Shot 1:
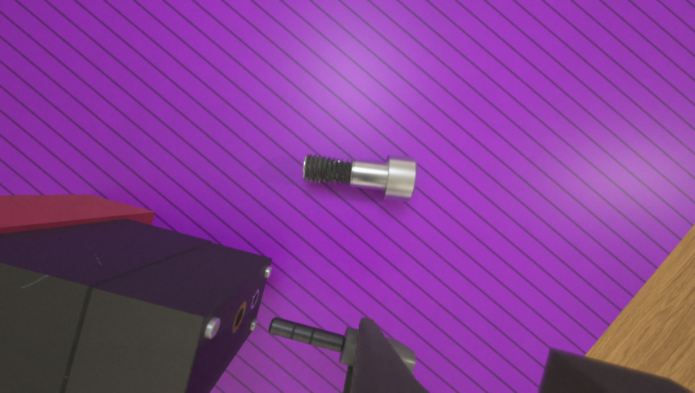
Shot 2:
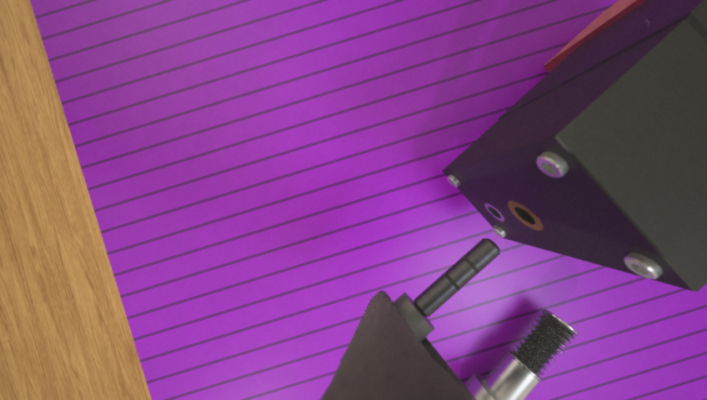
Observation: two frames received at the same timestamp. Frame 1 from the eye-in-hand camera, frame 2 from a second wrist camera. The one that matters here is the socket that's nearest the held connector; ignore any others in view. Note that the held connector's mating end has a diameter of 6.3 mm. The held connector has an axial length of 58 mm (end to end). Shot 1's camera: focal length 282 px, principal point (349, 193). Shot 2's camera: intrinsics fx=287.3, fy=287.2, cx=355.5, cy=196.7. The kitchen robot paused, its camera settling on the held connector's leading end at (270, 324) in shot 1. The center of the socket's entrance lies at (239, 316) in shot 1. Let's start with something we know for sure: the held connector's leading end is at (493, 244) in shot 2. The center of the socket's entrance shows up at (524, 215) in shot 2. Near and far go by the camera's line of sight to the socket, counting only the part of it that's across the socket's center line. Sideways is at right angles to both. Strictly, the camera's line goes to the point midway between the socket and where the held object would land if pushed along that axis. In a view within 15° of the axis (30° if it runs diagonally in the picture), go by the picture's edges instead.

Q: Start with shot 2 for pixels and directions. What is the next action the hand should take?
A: It's lined up and straight, so guide it straight in.
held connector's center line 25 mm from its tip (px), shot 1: (331, 340)
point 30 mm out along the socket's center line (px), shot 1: (312, 336)
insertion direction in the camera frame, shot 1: [-0.97, -0.26, -0.01]
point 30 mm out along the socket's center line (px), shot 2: (450, 282)
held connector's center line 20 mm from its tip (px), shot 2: (443, 288)
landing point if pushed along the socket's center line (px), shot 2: (524, 216)
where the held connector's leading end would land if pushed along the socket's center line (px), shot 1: (239, 316)
